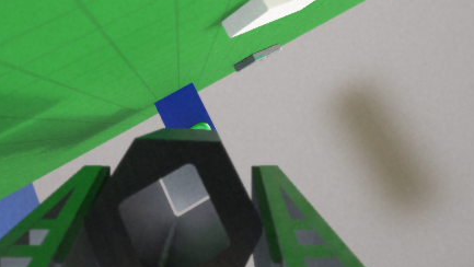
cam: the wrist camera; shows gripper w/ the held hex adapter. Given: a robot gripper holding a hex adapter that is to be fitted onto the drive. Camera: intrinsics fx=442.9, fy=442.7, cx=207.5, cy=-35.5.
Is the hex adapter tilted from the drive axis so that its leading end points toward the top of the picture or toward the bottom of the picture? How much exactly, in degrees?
0°
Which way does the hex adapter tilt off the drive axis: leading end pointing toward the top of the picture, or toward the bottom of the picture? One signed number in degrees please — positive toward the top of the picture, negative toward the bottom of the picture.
0
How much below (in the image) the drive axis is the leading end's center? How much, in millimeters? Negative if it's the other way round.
-1.4
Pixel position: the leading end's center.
(187, 178)
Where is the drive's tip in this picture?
(187, 178)
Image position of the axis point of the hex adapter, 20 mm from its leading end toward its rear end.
(183, 192)
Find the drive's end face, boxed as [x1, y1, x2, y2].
[156, 145, 218, 213]
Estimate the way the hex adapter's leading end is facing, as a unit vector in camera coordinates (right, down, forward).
[0.00, 0.32, 0.95]
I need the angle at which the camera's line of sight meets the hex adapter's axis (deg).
8
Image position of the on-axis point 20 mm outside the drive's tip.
(183, 190)
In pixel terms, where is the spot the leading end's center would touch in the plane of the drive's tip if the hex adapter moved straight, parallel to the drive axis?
(189, 173)
